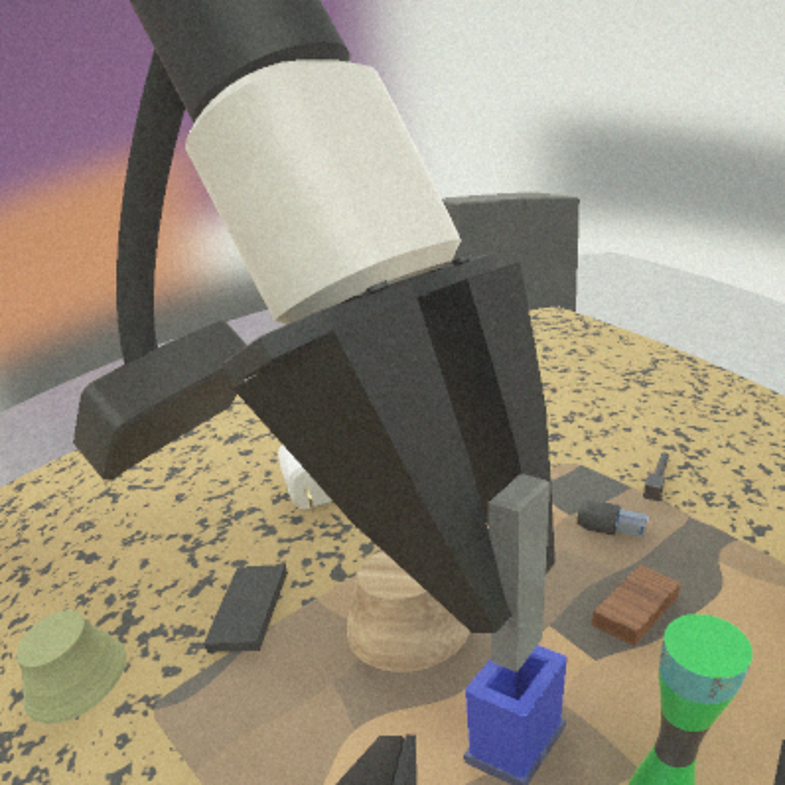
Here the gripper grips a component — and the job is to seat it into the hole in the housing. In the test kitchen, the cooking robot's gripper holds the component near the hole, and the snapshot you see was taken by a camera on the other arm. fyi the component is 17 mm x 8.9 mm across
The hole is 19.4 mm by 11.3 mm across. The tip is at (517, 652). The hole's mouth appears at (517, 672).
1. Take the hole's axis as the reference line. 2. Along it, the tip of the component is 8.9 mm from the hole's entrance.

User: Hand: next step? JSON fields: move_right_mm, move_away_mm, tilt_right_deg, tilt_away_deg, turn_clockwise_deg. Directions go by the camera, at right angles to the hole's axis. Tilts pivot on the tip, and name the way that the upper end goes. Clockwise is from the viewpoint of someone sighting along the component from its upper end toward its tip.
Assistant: {"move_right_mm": 0.2, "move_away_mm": -0.1, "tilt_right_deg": 0, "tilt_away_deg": 0, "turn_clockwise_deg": 0}
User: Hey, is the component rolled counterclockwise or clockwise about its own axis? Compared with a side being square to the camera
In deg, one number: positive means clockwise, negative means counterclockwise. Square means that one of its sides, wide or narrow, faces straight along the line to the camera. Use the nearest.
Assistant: +28
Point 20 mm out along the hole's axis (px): (518, 626)
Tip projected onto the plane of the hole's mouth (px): (516, 672)
